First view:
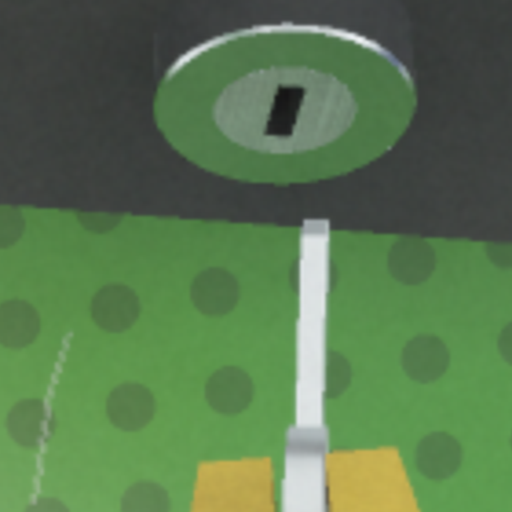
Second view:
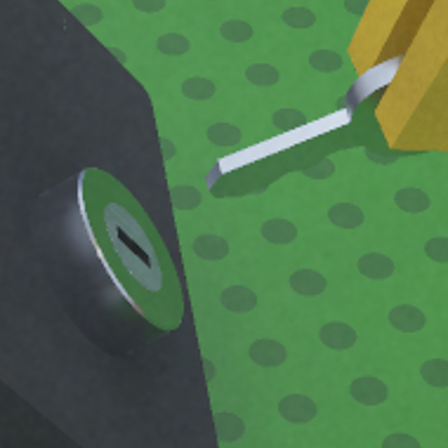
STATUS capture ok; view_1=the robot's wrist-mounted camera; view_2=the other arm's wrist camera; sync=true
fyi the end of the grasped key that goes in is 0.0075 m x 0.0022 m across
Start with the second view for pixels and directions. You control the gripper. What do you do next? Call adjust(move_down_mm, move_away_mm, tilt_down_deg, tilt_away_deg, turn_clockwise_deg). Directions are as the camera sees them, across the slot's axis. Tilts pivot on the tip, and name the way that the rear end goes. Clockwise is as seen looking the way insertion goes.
adjust(2.0, -1.5, -7, -5, 13)
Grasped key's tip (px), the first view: (316, 224)
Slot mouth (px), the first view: (284, 111)
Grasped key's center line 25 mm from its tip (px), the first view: (309, 483)
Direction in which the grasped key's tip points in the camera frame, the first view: [0.06, -0.91, 0.40]
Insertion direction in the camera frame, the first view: [0.01, -0.85, 0.53]
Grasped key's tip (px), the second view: (209, 187)
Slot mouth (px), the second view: (133, 247)
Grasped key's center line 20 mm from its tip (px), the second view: (348, 131)
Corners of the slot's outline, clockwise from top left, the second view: (115, 224), (148, 255), (151, 269), (118, 239)
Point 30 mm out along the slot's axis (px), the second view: (323, 140)
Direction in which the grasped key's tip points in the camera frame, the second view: [-0.89, 0.35, 0.31]
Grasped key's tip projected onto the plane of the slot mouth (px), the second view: (129, 232)
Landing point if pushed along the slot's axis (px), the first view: (311, 110)
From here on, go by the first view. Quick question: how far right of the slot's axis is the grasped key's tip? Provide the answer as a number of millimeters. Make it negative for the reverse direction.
+2.5
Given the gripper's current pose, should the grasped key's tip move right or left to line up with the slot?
Left
